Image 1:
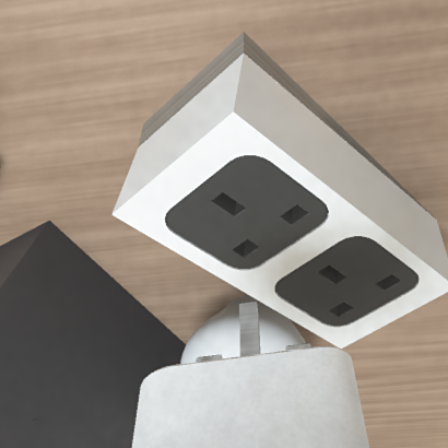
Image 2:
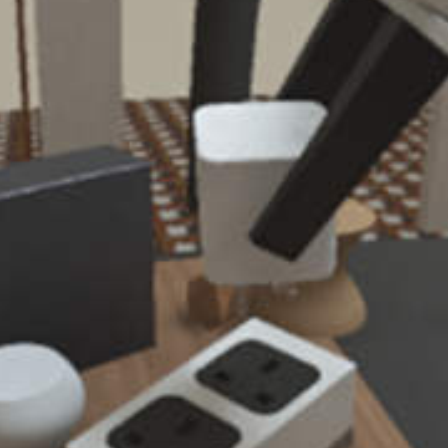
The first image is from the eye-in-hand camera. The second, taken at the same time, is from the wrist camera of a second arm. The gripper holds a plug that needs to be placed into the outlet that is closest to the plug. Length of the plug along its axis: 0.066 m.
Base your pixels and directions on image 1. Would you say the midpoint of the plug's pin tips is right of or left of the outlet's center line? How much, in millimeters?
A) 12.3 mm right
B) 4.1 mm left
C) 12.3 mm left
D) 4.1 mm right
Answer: D
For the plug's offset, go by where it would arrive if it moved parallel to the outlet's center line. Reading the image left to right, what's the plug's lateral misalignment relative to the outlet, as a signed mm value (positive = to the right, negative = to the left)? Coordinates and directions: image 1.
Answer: +4.1 mm
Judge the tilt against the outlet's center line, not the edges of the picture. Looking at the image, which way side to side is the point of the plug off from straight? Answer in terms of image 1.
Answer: Left
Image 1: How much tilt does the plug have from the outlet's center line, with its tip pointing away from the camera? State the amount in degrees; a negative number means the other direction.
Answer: 2
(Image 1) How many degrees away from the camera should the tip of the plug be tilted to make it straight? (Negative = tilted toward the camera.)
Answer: -2°
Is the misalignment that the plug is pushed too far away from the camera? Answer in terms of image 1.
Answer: No
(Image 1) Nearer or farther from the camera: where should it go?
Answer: farther
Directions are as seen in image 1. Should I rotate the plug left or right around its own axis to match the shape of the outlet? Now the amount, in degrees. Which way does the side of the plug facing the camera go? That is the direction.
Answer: 43° left
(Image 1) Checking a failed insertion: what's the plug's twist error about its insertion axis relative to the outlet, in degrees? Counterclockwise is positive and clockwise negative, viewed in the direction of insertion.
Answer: -43°
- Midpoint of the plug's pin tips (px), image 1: (251, 331)
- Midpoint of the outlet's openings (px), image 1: (246, 217)
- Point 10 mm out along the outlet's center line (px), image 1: (244, 243)
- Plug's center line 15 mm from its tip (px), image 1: (253, 392)
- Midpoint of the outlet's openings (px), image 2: (257, 374)
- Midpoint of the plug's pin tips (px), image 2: (265, 292)
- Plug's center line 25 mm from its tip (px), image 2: (265, 234)
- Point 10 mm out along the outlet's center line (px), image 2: (256, 354)
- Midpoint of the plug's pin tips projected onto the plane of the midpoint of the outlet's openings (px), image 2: (268, 381)
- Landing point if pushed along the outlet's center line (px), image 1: (261, 209)
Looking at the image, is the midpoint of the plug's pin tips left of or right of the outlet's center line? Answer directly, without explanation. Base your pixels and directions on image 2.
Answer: Right
